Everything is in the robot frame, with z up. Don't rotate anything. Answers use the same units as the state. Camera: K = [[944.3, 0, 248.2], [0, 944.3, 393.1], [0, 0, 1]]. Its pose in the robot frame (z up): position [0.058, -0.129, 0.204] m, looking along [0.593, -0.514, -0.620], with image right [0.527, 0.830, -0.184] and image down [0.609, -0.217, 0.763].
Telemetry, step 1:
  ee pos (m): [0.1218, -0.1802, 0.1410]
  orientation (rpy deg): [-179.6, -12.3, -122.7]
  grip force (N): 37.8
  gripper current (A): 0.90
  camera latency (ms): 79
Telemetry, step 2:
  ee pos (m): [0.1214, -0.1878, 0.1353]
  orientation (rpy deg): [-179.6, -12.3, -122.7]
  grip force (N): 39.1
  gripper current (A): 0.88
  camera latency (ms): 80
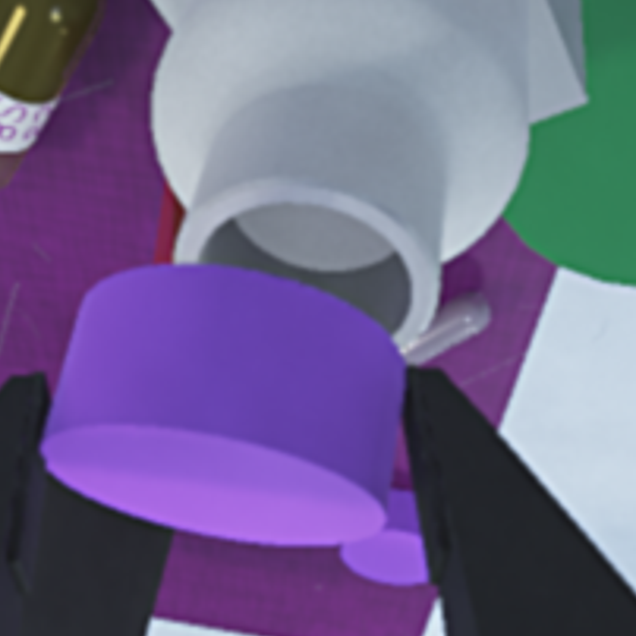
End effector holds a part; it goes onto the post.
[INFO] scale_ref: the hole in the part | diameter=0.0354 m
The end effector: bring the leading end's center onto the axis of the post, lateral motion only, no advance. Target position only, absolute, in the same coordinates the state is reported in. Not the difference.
[0.1249, -0.1834, 0.1353]
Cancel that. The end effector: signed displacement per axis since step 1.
[-0.0004, -0.0076, -0.0057]
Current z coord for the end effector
0.1353 m
